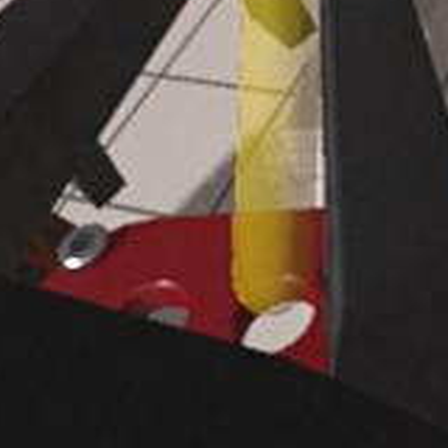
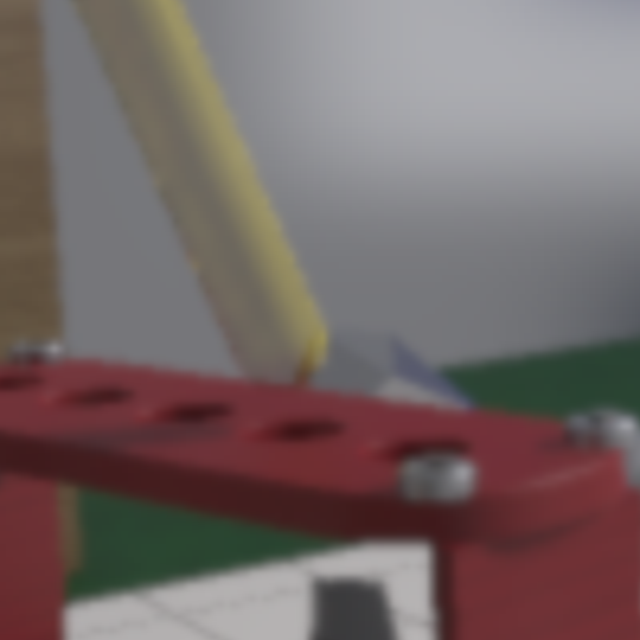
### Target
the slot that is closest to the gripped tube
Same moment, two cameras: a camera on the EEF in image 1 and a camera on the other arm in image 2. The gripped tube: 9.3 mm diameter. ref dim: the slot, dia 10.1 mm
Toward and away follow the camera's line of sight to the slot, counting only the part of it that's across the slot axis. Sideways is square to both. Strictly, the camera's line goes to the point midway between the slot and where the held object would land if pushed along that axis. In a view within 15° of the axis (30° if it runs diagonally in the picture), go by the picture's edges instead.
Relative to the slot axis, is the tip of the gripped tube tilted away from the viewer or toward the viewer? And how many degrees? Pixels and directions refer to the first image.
6 degrees toward
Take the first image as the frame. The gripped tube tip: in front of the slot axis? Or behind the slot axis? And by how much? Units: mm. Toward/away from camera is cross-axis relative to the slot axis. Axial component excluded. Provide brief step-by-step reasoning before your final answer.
The first image: tip at (271, 305), slot at (273, 313)
The second image: tip at (296, 383), slot at (293, 430)
Let g be the gap along the axis, d the offset away from the first image's camera, and s the offset to the right in the first image
s ≈ 0.1 mm
In the first image it looks 0.9 mm out along the axis: 0.69 g + 0.73 d = 0.9
In the second image it looks 4.5 mm out along the axis: 0.98 g - 0.19 d + 0.05 s = 4.5
Solving: g = 4.1 mm, d = -2.6 mm
So: 2.6 mm in front
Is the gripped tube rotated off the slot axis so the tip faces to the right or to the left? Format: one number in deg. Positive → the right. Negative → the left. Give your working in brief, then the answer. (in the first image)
Tip at (271, 305)
30 mm back along its center line: (279, 74)
If it were straight, that would be at (197, 117)
The difference has a component of 93.3 px to the right
At about 9.26 px/mm, that's 93.3 / 9.26 = 10.1 mm
Its back end leans asin(10.1 / 30) = 20° that way, so its tip points to the left
So: -20
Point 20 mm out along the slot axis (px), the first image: (226, 195)
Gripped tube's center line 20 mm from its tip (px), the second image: (214, 198)
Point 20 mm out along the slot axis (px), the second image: (281, 226)
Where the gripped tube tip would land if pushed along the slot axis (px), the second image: (299, 424)
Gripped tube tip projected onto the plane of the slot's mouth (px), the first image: (280, 328)
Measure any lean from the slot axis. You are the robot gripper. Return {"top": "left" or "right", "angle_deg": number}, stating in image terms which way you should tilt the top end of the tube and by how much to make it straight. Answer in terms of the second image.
{"top": "right", "angle_deg": 20}
